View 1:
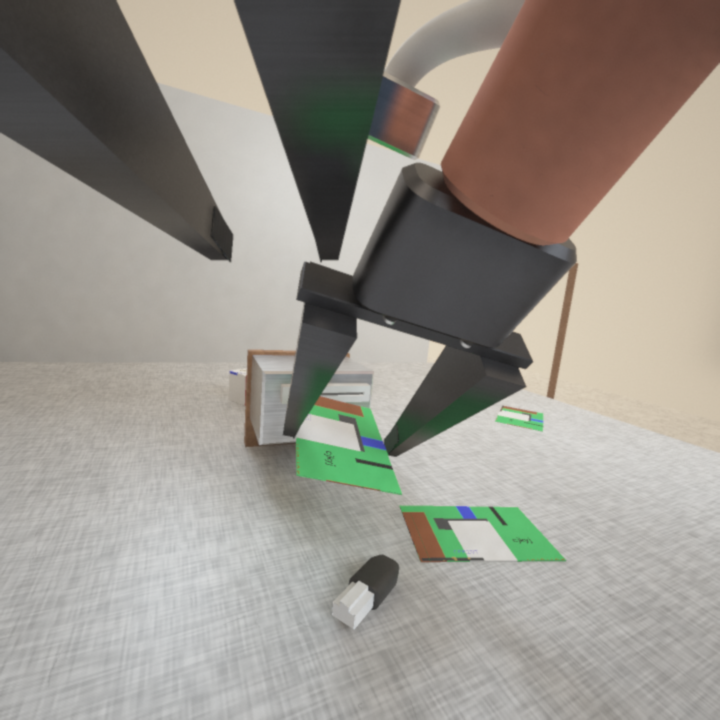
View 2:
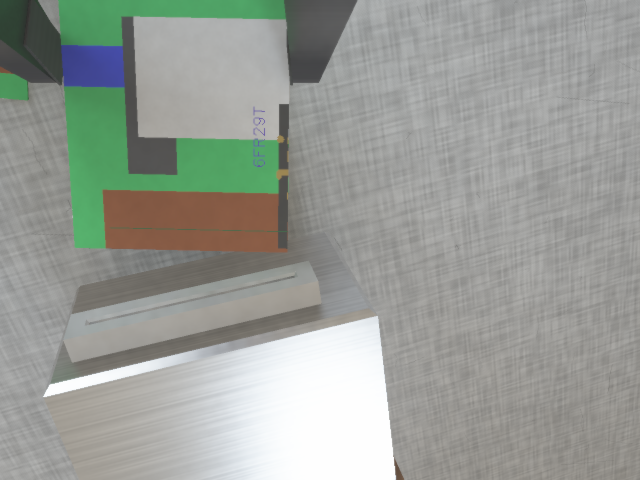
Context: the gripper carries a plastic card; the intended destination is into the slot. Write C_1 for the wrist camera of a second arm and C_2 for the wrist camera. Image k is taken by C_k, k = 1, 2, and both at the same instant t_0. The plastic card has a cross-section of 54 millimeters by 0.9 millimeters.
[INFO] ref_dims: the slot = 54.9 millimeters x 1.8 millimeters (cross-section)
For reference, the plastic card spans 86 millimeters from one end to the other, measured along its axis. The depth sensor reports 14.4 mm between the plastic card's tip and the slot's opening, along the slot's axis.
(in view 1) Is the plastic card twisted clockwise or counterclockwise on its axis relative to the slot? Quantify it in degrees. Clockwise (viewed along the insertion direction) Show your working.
Across its tip, its midline runs from (298, 390) to (368, 408)
Matched to the slot, that would run from (296, 398) to (370, 402)
So it's rolled about 12° clockwise
Answer: Clockwise, 12 degrees
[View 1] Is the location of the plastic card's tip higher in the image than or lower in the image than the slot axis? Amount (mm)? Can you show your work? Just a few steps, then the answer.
Tip at (334, 400), slot at (328, 394)
Gap along the axis ≈ 14.4 mm
Pushed straight in, it lands at (328, 394)
Its miss has a component of 0.2 px up in the image
Scale that way ≈ 1.34 px/mm
Offset = 0.2 / 1.34 = 0.1 mm
Answer: Higher, 0.1 mm
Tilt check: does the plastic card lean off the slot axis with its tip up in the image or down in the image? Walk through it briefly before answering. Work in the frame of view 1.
Tip at (334, 400)
50 mm back along its center line: (342, 442)
If it were straight, that would be at (362, 425)
The difference has a component of 14.9 px down in the image
At about 1.66 px/mm, that's 14.9 / 1.66 = 9.0 mm
Its back end leans asin(9.0 / 50) = 10° that way, so its tip points up in the image
Answer: Up
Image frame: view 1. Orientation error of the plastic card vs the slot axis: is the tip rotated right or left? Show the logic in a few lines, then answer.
Tip at (334, 400)
50 mm back along its center line: (342, 442)
If it were straight, that would be at (362, 425)
The difference has a component of 18.4 px left
At about 1.68 px/mm, that's 18.4 / 1.68 = 11.0 mm
Its back end leans asin(11.0 / 50) = 13° that way, so its tip points right
Answer: Right
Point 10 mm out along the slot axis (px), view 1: (332, 398)
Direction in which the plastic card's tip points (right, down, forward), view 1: [-0.17, -0.38, 0.91]
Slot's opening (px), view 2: (193, 297)
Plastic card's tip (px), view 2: (181, 250)
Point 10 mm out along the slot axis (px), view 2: (184, 264)
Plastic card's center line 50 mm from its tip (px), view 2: (175, 44)
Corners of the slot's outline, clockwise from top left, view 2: (90, 319), (291, 273), (292, 276), (90, 323)
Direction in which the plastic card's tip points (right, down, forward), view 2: [-0.02, 0.98, 0.21]
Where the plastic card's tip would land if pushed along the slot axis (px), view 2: (194, 297)
